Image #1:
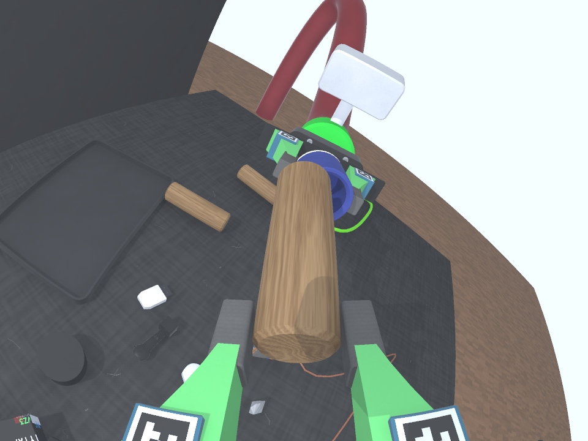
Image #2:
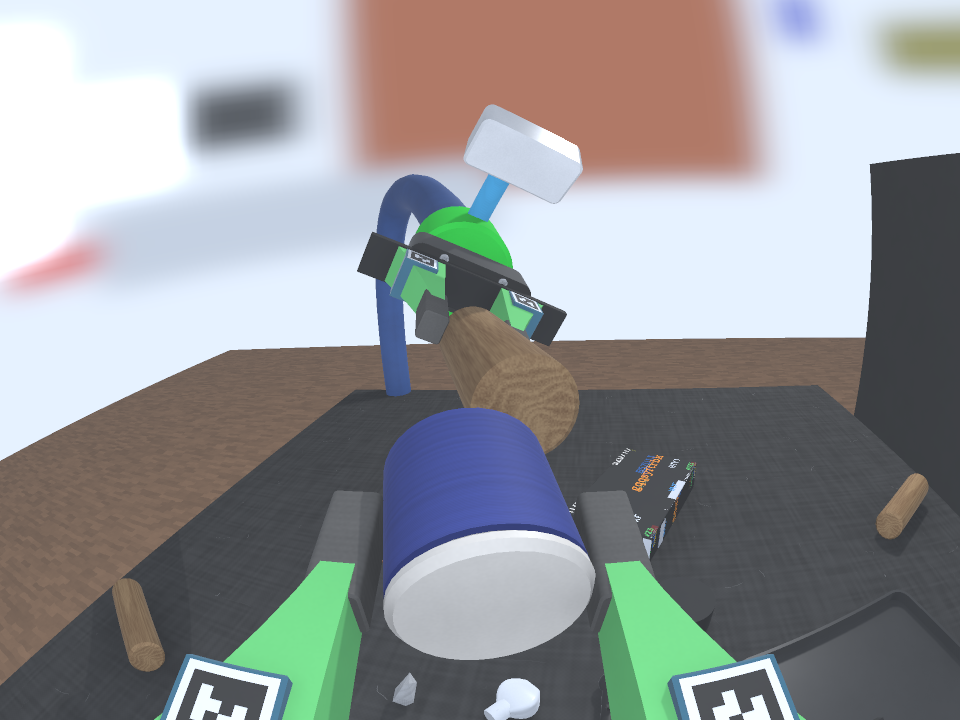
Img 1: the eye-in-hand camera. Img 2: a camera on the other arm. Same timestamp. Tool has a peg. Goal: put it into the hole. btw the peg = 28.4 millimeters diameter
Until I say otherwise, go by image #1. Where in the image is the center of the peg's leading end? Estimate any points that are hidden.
[304, 182]
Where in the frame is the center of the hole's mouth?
[323, 196]
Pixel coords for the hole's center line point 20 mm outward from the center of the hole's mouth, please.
[327, 212]
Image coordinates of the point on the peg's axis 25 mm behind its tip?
[302, 211]
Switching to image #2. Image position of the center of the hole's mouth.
[465, 475]
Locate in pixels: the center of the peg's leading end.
[528, 411]
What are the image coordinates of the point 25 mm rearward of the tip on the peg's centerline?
[506, 382]
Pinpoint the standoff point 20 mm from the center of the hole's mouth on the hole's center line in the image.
[455, 426]
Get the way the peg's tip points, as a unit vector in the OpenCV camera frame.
[0.17, 0.24, -0.96]
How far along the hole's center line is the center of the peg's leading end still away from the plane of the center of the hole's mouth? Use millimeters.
12 mm
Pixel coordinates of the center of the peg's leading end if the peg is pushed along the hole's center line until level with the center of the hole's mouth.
[541, 440]
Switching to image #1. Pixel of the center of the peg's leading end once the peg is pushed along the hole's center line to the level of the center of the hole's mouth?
[302, 174]
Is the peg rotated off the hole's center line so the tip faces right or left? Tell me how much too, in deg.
right, 7°
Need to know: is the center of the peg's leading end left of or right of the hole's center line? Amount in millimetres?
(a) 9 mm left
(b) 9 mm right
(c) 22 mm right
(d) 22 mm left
a
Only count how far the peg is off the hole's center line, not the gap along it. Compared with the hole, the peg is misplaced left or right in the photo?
Left
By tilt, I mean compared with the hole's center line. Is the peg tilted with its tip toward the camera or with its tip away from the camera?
It's tilted 11° with its tip toward the camera.
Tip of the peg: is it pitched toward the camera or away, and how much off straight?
Toward, 11°
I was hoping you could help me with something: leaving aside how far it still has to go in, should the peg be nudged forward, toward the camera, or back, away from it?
back
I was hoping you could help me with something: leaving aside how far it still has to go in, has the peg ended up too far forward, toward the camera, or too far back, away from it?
forward
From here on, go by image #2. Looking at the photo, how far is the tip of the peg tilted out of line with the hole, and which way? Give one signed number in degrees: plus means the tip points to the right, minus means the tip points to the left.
4°
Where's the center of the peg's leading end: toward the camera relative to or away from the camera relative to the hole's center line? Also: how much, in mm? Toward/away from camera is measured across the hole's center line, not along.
toward, 3 mm
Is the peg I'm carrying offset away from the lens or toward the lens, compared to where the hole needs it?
It's offset toward the lens.
